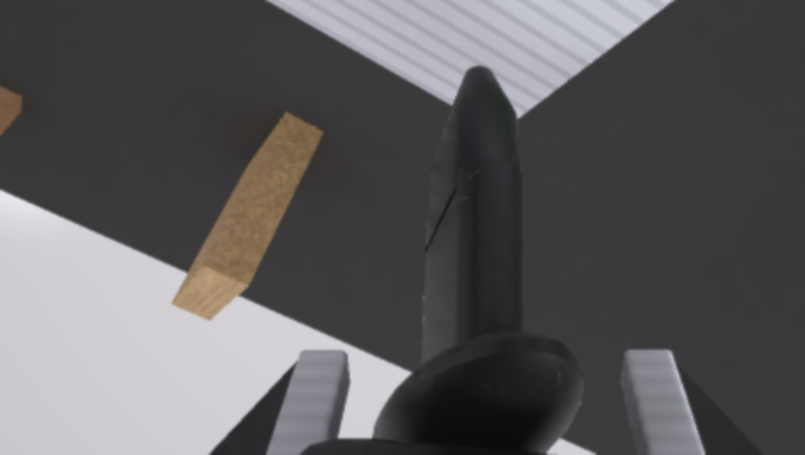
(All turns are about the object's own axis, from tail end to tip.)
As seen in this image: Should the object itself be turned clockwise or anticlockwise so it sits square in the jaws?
anticlockwise
